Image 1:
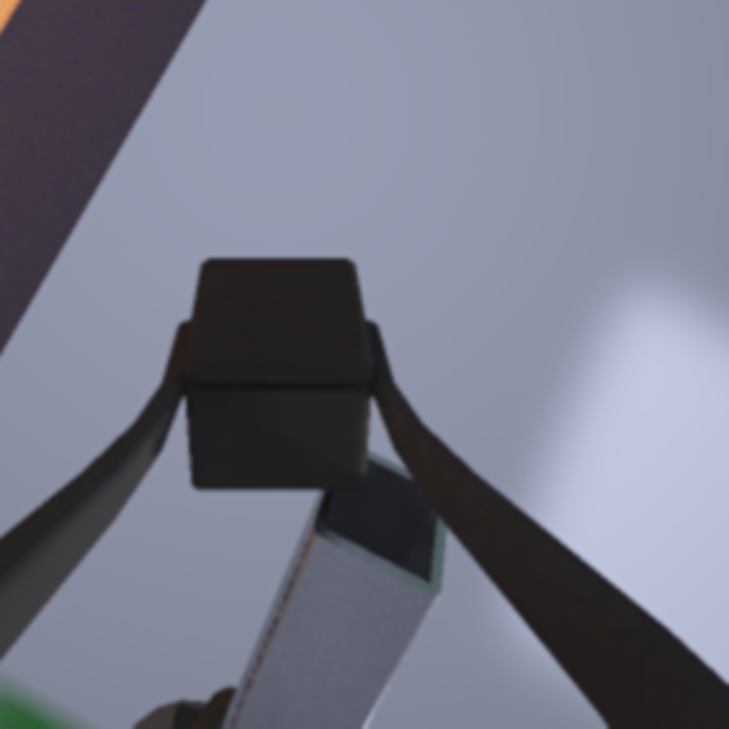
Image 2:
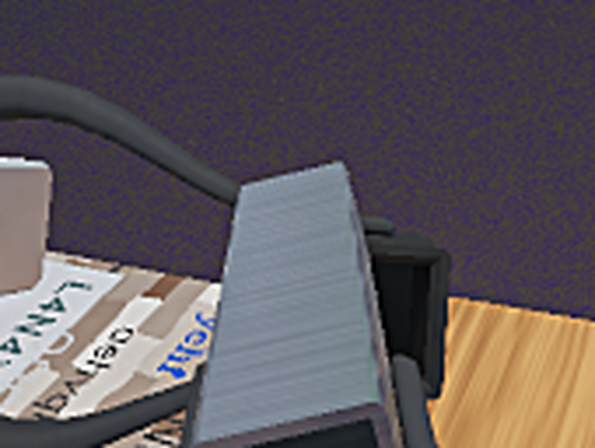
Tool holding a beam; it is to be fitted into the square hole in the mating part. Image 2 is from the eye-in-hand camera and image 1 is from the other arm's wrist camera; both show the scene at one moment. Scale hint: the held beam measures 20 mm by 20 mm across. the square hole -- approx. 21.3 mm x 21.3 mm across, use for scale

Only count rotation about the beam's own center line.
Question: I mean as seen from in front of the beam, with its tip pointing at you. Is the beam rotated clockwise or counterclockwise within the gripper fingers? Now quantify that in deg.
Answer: Clockwise, 13.4°
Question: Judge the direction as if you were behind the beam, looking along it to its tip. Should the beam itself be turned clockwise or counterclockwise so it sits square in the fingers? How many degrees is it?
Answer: Clockwise, 13.4°
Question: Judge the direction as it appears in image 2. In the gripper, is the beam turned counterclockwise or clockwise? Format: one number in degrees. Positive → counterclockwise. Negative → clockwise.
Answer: 13.4
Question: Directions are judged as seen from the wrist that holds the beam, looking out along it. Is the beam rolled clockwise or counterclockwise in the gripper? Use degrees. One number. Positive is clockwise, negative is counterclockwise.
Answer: -13.4
